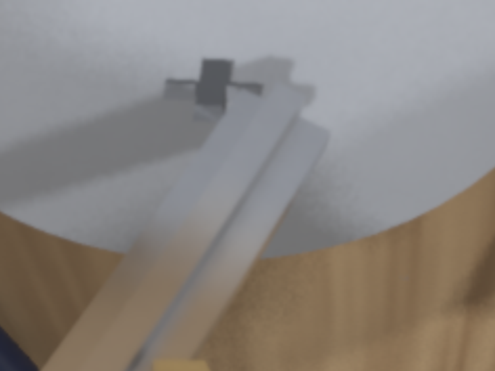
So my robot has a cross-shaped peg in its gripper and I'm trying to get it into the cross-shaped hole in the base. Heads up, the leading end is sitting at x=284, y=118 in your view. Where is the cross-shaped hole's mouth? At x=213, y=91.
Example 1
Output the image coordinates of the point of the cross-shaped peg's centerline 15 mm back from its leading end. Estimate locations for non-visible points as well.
x=205, y=239

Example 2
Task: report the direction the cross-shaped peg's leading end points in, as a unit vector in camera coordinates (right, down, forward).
[0.54, -0.62, 0.58]

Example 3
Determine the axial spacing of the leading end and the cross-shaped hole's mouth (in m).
0.005

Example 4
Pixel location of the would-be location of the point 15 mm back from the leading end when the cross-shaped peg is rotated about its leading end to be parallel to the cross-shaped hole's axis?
x=294, y=257

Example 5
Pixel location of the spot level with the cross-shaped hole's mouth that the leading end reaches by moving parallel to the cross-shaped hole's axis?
x=281, y=80

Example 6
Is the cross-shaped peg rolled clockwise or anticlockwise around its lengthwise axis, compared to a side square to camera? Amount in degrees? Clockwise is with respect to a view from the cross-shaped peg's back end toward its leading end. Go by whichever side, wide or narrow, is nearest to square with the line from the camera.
11° anticlockwise

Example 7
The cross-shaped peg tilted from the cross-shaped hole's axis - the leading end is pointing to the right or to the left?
Right

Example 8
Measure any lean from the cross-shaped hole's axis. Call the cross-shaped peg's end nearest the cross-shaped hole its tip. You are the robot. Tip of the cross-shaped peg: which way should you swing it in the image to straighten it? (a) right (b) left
b

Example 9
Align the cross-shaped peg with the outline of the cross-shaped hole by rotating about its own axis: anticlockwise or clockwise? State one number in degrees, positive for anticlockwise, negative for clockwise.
-1

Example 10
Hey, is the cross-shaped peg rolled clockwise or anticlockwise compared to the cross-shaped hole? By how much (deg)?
1° anticlockwise

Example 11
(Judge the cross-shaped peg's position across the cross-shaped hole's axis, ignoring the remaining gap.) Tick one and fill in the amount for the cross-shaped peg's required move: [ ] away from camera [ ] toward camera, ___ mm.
Away from camera, 1 mm

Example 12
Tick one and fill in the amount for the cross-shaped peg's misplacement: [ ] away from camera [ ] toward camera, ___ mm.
Toward camera, 1 mm
